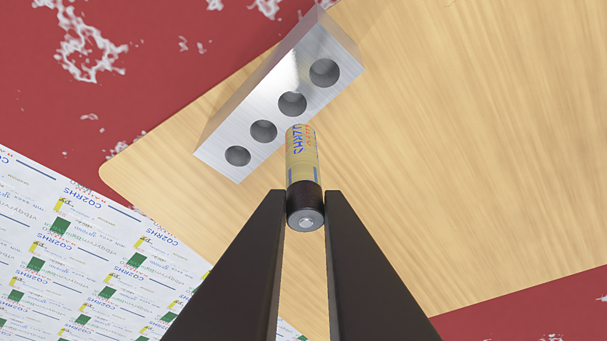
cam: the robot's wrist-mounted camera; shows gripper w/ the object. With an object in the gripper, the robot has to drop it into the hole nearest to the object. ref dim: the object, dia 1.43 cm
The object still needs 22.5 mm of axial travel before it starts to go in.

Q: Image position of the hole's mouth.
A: (292, 104)
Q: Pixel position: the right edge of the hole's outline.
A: (306, 105)
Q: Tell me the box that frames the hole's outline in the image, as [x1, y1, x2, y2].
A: [277, 90, 306, 116]
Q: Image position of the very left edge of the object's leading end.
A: (284, 135)
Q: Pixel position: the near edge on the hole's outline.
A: (293, 90)
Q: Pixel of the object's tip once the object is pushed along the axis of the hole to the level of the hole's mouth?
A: (301, 111)
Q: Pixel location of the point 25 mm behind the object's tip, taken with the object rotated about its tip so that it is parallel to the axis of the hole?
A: (299, 168)
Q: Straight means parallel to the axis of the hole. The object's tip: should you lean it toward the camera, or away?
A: away
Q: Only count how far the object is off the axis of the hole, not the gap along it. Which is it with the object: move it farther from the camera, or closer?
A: Move it closer to the camera, 4.0 mm.
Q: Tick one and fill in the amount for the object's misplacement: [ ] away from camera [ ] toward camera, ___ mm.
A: Away from camera, 4.0 mm
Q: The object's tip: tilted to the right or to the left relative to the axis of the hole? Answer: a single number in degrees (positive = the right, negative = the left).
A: -4
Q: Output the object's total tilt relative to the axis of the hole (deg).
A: 7
